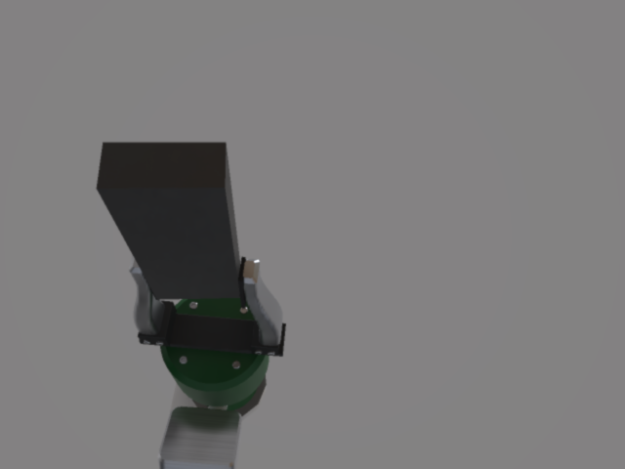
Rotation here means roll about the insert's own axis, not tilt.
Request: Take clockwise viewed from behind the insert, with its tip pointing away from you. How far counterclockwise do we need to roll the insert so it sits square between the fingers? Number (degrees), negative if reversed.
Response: 7
